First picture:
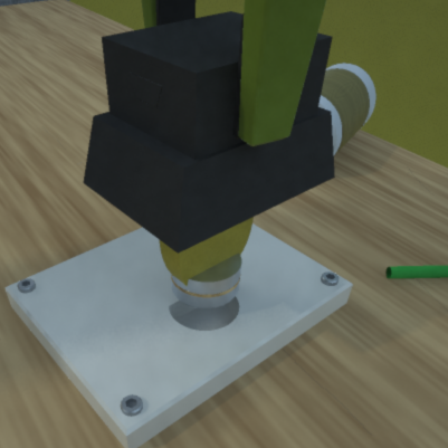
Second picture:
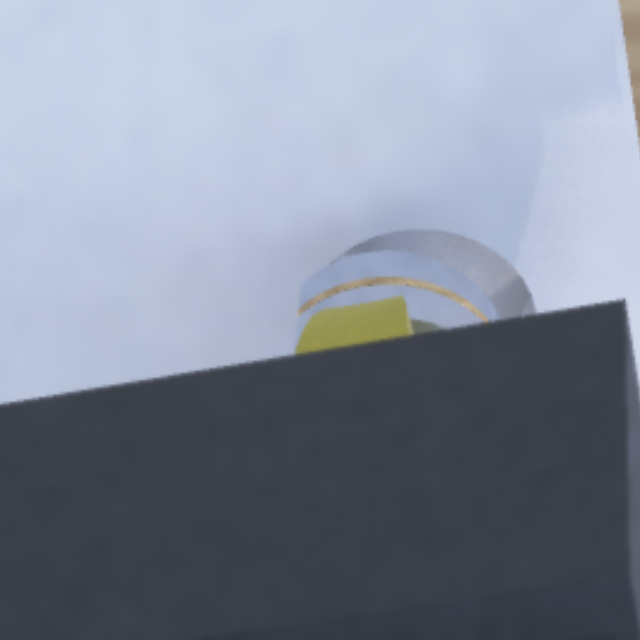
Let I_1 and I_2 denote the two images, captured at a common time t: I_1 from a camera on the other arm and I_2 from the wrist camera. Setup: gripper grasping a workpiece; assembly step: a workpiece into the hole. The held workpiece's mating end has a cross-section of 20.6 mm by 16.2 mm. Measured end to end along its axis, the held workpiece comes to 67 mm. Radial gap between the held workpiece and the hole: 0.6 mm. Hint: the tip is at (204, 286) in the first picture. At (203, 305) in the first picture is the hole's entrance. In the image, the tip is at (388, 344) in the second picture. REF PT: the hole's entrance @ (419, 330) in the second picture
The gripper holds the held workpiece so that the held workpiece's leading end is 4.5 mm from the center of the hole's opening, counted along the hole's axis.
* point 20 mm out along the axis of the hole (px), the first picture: (206, 252)
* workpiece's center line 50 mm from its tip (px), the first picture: (212, 119)
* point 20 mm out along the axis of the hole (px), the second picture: (424, 481)
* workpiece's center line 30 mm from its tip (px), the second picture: (387, 606)
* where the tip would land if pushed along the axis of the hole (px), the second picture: (388, 314)
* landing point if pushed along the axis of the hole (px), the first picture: (204, 298)
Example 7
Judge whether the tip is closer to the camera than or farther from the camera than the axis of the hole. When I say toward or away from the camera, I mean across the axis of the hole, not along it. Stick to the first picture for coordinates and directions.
farther
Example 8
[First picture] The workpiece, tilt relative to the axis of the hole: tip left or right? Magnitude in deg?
0°
